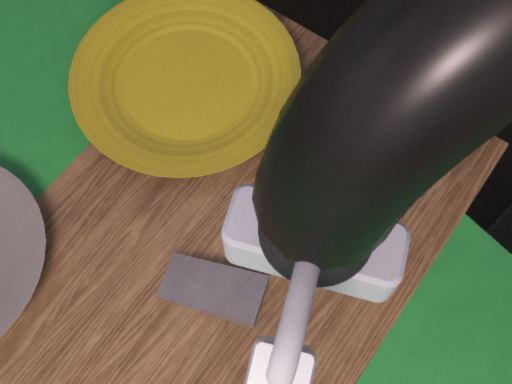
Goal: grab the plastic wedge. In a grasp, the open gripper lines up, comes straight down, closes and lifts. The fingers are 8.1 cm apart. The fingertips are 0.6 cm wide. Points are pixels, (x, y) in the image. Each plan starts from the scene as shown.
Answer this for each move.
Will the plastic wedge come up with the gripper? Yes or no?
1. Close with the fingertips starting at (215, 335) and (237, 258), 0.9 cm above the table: Yes
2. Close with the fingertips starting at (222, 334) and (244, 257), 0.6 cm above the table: Yes
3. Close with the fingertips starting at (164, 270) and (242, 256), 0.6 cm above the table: No
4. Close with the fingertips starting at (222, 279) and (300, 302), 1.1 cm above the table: No
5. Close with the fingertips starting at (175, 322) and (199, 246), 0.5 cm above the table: Yes
